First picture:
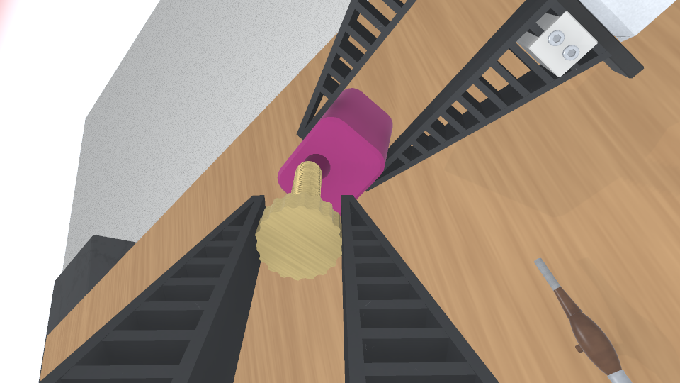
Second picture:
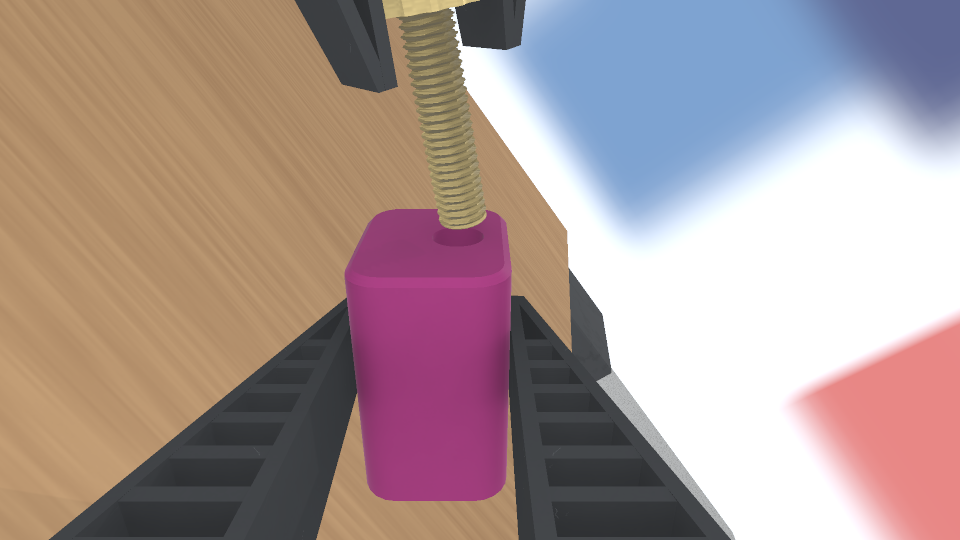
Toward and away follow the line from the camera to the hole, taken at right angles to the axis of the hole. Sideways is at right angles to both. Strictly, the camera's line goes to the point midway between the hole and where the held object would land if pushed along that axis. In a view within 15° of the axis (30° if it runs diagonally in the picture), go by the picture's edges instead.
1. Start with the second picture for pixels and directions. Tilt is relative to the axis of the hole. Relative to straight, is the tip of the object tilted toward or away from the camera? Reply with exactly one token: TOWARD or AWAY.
AWAY
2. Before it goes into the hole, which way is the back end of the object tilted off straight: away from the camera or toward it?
The back end is tilted 6° toward the camera.
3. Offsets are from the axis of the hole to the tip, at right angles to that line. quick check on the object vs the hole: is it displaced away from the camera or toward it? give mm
away from the camera, 3 mm
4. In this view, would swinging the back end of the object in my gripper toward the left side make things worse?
Yes
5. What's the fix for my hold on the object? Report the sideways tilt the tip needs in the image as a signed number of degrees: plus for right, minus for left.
-9°
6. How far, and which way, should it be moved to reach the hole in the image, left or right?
1 mm left
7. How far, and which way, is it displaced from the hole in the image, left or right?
1 mm right
